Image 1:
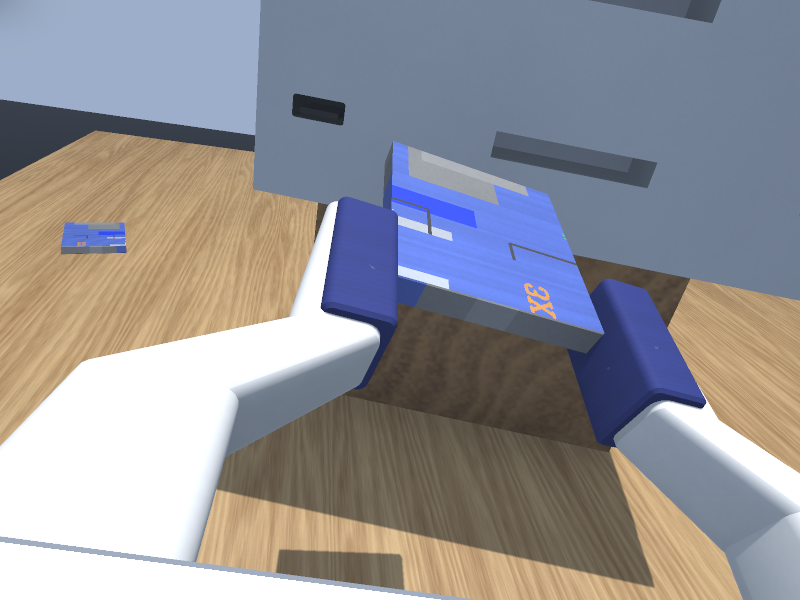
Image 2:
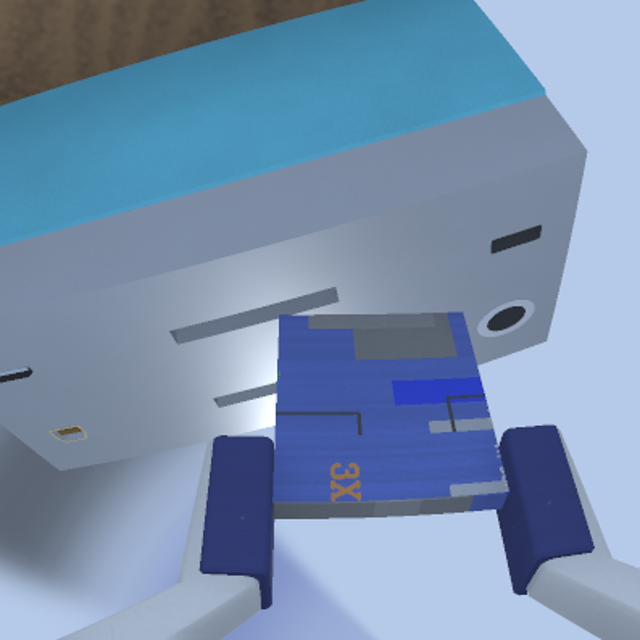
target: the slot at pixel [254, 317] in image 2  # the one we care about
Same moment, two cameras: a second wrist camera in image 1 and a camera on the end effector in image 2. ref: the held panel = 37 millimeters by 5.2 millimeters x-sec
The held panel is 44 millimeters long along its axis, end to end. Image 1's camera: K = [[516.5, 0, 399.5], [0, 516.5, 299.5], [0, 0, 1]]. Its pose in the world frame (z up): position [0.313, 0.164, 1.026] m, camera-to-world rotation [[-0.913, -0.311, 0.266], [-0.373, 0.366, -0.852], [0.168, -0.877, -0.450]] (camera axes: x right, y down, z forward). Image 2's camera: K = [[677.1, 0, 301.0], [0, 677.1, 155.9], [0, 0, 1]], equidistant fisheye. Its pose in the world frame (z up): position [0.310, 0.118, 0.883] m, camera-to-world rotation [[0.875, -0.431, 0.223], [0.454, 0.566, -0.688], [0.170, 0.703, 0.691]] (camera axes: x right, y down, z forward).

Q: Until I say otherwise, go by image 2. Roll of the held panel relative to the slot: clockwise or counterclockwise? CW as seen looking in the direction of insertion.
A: Clockwise

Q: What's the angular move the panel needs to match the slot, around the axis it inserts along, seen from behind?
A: 11 degrees counterclockwise

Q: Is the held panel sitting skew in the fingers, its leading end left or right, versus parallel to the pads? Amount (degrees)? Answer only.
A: 0°

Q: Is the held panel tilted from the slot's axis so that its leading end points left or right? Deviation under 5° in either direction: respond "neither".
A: Right

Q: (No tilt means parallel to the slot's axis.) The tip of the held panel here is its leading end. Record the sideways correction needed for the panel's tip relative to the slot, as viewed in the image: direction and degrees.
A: Left, 10°

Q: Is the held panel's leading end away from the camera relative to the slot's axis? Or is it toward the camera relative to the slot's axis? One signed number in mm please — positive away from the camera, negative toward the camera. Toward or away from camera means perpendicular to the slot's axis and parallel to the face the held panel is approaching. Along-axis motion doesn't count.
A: -6.6

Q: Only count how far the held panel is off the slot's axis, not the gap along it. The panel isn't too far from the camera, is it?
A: No, it isn't.

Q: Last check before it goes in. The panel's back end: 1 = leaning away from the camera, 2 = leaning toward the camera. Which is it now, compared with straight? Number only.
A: 2

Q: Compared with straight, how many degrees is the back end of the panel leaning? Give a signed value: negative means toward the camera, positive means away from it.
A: -15°
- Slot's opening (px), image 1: (572, 159)
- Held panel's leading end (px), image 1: (468, 178)
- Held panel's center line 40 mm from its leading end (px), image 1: (492, 301)
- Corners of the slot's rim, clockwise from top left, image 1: (496, 131), (657, 162), (647, 188), (490, 157)
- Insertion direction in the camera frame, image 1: [0.12, -0.43, 0.89]
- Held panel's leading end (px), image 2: (371, 322)
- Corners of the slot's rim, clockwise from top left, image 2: (168, 331), (335, 286), (339, 301), (177, 344)
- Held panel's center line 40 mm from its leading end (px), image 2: (390, 490)
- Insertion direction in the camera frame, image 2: [-0.21, -0.66, 0.72]
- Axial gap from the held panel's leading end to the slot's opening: 13.3 mm
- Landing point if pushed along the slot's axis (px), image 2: (354, 272)
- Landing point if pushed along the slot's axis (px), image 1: (468, 166)

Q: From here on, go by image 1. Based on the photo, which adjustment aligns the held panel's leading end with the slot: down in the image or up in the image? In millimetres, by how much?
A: Up, 2.1 mm
